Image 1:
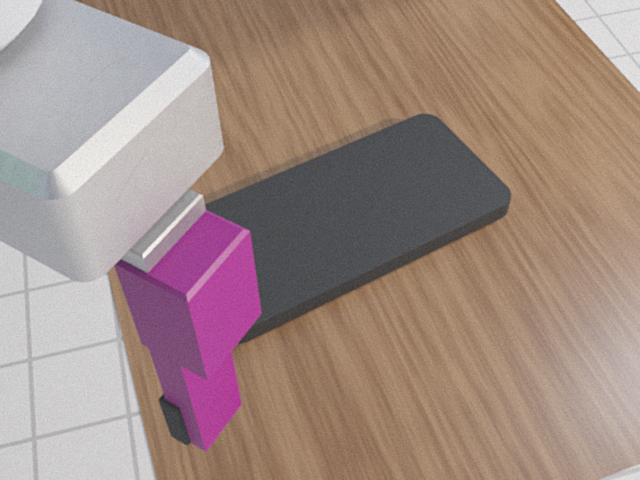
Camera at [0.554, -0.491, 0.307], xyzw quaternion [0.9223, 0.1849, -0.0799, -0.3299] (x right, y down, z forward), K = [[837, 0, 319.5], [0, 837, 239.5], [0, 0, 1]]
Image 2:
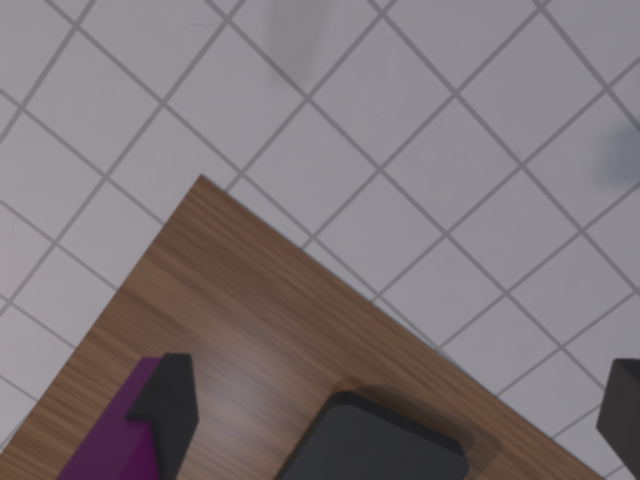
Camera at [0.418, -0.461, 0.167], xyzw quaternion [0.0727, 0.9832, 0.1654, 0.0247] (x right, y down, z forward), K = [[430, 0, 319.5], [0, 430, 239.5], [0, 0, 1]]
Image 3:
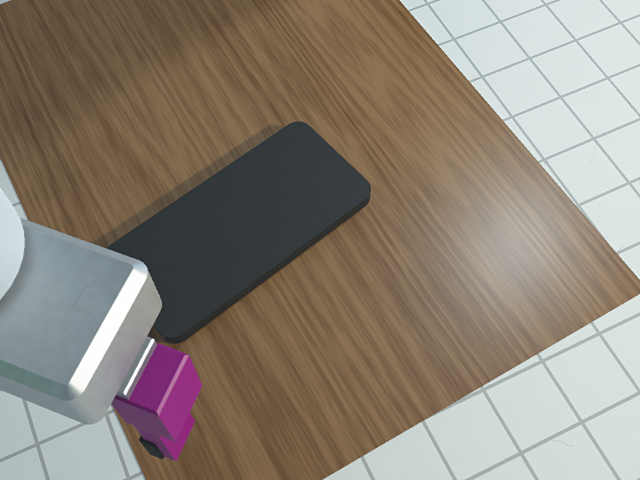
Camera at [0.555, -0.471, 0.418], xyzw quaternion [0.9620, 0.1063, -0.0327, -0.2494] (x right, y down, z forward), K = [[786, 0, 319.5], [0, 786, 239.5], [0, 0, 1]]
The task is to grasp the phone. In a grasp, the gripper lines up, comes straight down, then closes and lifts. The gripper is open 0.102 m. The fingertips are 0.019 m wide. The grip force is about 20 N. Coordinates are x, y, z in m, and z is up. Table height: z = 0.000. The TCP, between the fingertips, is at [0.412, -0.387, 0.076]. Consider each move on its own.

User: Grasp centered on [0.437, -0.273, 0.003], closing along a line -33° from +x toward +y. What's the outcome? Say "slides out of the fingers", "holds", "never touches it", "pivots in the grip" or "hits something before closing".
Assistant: holds

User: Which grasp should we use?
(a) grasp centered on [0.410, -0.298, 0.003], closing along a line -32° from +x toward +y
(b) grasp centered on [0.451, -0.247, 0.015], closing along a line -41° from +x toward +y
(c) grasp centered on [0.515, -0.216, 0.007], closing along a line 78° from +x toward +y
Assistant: (a)

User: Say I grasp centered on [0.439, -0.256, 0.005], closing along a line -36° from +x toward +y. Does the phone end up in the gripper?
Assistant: Yes.

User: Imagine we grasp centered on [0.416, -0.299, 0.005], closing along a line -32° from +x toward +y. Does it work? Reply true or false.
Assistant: true

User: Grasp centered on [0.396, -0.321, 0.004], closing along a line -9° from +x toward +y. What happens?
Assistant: A finger catches its edge, and pushes it aside.

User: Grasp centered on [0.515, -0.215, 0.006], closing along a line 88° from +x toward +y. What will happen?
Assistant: It slips out as the fingers close.

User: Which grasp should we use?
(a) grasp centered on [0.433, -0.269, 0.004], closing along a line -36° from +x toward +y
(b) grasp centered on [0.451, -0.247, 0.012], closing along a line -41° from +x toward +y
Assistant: (a)

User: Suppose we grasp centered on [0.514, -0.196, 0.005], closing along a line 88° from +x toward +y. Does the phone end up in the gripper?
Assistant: No.
